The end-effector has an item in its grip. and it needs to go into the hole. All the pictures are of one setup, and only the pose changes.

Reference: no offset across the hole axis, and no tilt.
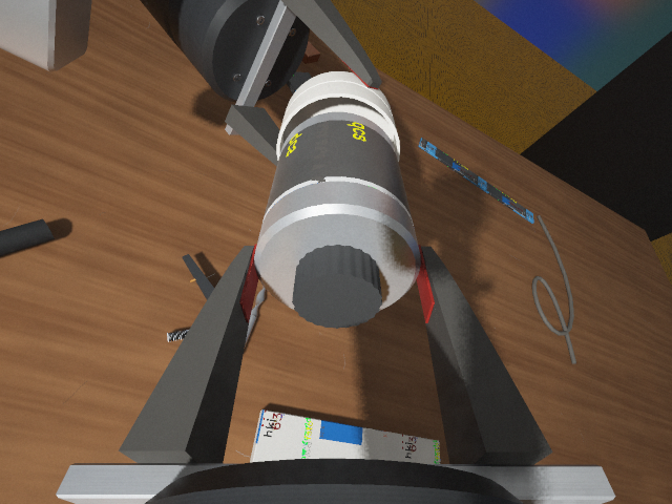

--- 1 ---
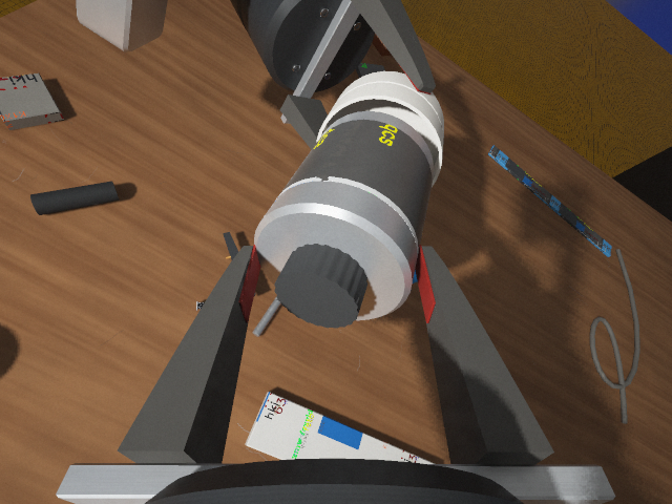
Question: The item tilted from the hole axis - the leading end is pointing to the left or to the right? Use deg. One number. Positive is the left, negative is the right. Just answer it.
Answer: -3.0
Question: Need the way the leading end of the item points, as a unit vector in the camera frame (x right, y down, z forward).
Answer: [0.30, -0.69, 0.66]

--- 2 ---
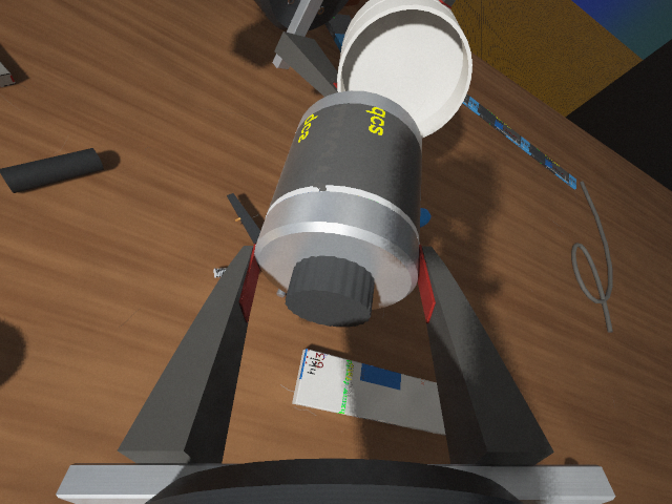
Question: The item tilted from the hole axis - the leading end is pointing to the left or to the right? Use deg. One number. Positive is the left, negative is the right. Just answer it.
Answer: -6.3
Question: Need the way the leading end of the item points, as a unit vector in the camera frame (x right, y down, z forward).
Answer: [0.16, -0.83, 0.54]

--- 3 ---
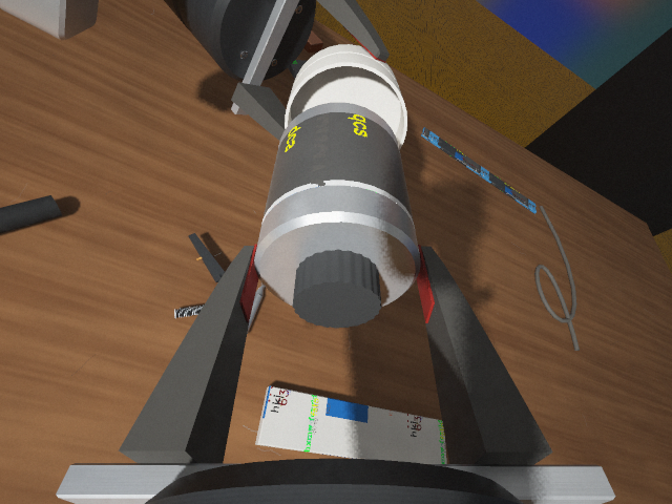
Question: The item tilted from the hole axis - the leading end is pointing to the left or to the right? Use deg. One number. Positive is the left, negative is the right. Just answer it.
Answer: -0.3
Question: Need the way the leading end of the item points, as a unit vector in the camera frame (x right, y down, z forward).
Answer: [0.01, -0.76, 0.65]

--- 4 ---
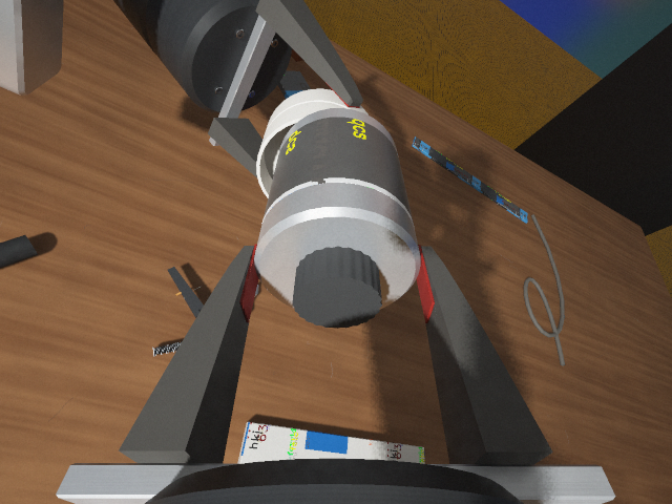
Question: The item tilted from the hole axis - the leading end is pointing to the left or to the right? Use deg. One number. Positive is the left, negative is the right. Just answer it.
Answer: 0.0
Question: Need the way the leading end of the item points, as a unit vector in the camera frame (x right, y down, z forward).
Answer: [0.00, -0.73, 0.69]

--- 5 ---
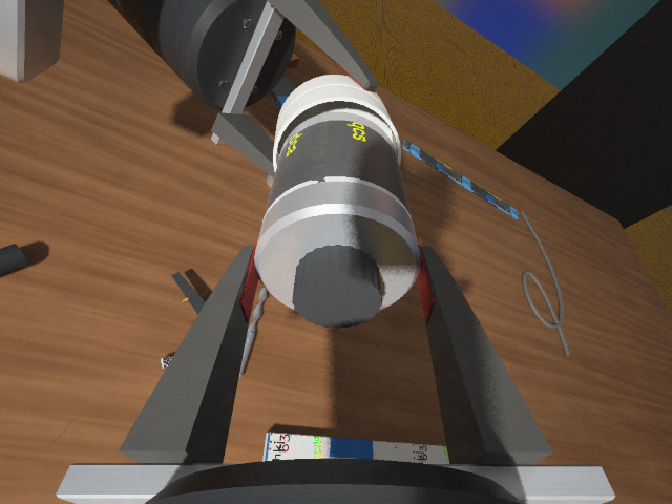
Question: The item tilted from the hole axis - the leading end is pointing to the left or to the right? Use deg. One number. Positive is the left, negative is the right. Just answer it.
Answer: -4.6
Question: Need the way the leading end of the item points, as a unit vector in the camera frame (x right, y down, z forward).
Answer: [0.00, -0.70, 0.71]
